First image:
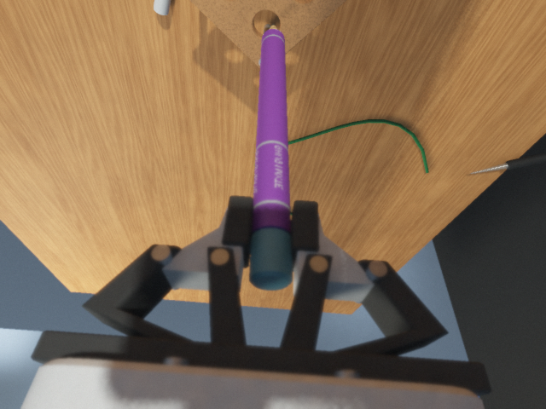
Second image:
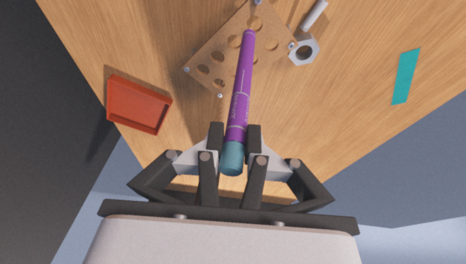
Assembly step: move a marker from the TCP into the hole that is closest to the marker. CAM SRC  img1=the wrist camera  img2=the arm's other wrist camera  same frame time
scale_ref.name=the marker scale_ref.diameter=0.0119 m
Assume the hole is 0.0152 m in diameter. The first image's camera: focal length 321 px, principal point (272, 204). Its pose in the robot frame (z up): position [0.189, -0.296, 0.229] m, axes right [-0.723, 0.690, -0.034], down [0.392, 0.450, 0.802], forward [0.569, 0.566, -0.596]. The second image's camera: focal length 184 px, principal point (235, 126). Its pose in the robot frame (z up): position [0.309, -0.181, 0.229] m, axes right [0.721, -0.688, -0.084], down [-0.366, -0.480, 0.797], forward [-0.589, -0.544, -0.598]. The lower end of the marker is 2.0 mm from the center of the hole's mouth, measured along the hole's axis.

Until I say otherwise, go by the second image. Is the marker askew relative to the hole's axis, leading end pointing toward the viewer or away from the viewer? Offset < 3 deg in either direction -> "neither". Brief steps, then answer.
Leading end at (250, 26)
50 mm back along its center line: (246, 55)
If it were straight, that would be at (248, 56)
The difference has a component of 0.1 px toward the viewer
At about 1.13 px/mm, that's 0.1 / 1.13 = 0.1 mm
Its tail end leans asin(0.1 / 50) = 0° that way
Answer: neither
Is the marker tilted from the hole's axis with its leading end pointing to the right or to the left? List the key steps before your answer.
Leading end at (250, 26)
50 mm back along its center line: (246, 55)
If it were straight, that would be at (248, 56)
The difference has a component of 1.8 px to the left
At about 1.25 px/mm, that's 1.8 / 1.25 = 1.4 mm
Its tail end leans asin(1.4 / 50) = 2° that way, so its leading end points to the right
Answer: right
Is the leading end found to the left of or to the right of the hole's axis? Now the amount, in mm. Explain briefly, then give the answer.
Leading end at (250, 26), hole at (254, 24)
Gap along the axis ≈ 2.0 mm
Pushed straight in, it lands at (250, 25)
Its miss has a component of 3.8 px to the left
Scale that way ≈ 1.03 px/mm
Offset = 3.8 / 1.03 = 3.7 mm
Answer: left, 3.7 mm
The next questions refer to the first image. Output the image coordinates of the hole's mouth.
(266, 25)
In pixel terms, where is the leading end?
(273, 24)
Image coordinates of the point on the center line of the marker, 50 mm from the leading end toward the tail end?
(272, 76)
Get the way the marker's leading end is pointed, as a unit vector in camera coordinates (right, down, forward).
[0.01, -0.80, 0.59]
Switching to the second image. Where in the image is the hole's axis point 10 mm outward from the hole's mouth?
(253, 29)
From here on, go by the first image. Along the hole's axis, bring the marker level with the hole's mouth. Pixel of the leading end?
(273, 23)
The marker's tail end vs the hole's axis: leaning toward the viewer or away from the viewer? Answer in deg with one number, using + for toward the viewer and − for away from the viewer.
0
